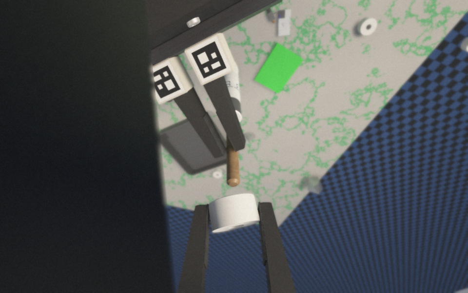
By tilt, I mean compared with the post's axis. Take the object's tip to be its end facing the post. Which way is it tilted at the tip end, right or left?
left
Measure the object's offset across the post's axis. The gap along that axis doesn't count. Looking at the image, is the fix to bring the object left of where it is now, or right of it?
The fix is to bring it right.
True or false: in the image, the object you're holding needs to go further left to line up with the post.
False
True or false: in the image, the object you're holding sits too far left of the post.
True
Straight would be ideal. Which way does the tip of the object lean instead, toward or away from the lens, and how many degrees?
Toward the lens, 16.4°
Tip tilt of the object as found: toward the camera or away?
As found, the tip is tilted 16.4° toward the camera.
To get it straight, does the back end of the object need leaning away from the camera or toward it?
Toward the camera
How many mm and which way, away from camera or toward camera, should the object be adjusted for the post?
1.6 mm away from the camera.
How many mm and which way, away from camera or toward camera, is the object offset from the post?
1.6 mm toward the camera.
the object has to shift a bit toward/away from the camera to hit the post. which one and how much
away, 1.6 mm
